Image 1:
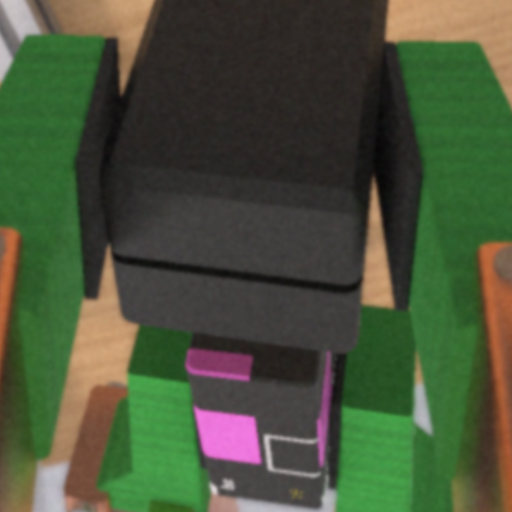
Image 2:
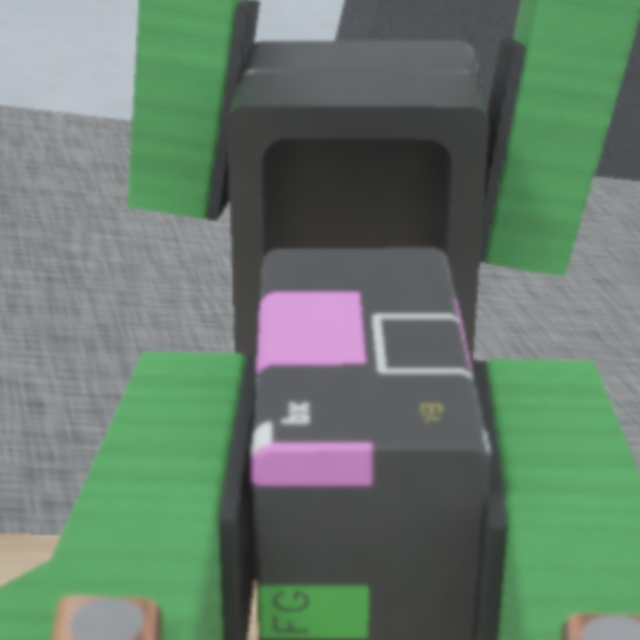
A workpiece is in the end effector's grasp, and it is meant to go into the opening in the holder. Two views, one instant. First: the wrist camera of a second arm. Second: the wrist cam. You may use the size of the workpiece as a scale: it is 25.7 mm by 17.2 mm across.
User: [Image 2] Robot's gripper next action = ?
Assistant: Tilt the workpiece's tail end 3° left, pivoting on its leading end. Shift the workpiece 2.0 mm closer to the camera. Then guide it straight in.
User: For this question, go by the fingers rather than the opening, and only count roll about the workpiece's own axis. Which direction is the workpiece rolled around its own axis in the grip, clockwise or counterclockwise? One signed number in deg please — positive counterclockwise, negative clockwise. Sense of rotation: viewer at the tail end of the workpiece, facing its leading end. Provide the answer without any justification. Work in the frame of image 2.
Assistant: 0
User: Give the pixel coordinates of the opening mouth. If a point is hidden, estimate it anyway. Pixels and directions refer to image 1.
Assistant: (257, 213)
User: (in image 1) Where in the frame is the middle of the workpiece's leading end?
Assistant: (263, 294)
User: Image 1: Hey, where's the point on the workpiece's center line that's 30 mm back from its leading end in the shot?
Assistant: (276, 409)
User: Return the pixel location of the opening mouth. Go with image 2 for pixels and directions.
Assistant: (354, 262)
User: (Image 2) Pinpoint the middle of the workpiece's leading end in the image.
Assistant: (352, 366)
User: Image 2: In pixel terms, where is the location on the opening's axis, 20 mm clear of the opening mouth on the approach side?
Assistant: (351, 349)
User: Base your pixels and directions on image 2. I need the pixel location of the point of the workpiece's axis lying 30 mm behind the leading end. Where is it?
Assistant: (366, 552)
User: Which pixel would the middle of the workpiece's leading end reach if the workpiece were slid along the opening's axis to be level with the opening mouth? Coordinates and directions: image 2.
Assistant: (356, 279)
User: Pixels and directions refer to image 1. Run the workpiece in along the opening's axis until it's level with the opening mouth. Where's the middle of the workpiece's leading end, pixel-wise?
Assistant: (261, 200)
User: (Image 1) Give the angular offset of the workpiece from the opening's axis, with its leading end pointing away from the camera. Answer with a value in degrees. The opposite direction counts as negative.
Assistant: 0
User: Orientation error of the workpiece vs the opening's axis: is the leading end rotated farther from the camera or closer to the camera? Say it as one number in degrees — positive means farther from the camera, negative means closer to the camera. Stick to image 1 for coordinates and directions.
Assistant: 0
